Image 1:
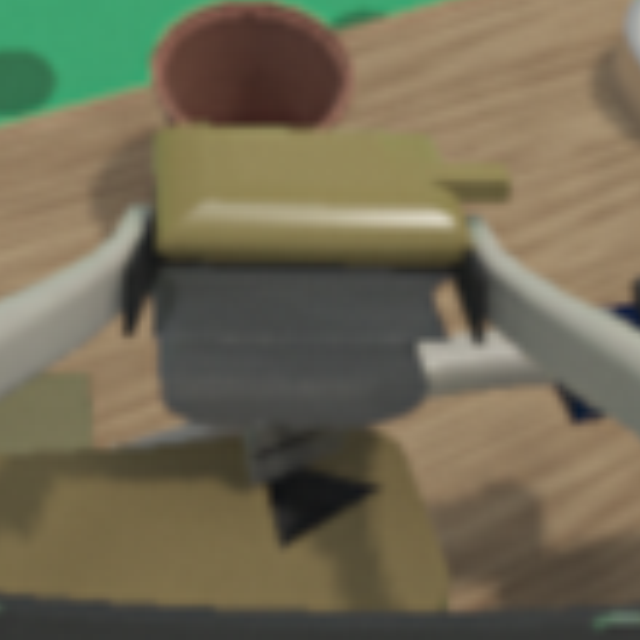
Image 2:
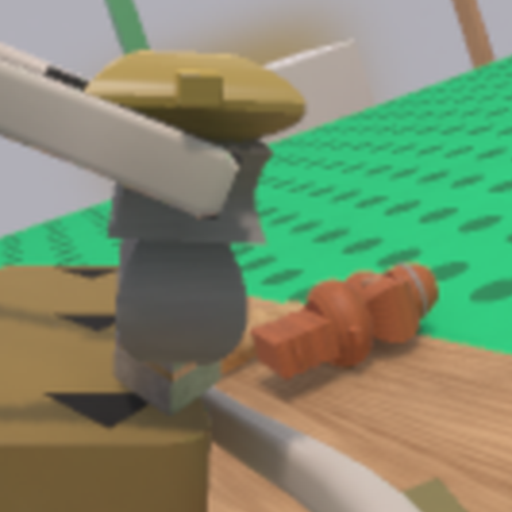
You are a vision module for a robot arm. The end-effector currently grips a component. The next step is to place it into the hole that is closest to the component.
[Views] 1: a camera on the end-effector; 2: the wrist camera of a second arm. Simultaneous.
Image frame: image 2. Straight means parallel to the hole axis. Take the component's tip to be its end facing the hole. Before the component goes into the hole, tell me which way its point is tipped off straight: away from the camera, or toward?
Away
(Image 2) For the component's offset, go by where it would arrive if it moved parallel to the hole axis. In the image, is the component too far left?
No
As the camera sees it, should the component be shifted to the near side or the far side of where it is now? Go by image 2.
the near side
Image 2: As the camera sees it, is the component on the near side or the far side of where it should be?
the far side
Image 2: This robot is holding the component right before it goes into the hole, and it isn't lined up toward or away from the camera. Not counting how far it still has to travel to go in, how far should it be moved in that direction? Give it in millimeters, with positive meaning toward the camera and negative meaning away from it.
+3.4 mm
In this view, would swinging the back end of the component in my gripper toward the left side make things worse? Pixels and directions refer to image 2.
No
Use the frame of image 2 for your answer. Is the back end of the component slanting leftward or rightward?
It slants rightward.
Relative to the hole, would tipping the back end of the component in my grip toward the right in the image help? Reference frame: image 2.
No
